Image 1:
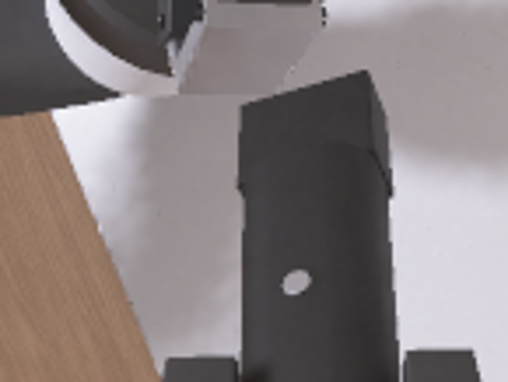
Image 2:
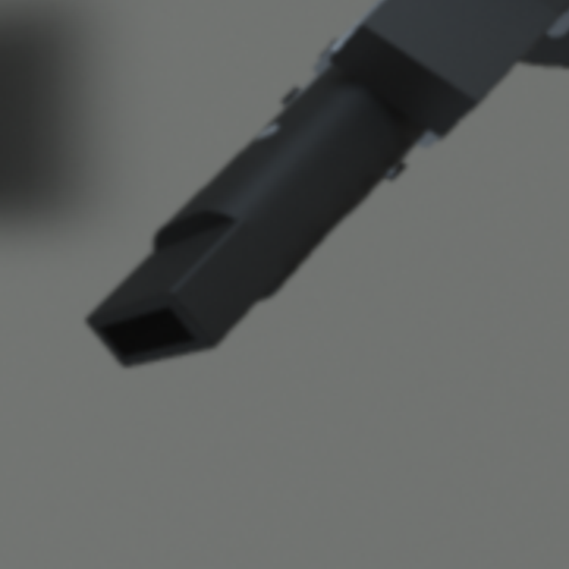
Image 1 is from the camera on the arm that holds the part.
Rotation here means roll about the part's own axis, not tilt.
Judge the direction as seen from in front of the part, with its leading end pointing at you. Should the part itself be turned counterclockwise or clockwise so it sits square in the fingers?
Counterclockwise
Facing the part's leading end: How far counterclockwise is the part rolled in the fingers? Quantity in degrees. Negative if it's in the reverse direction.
-19
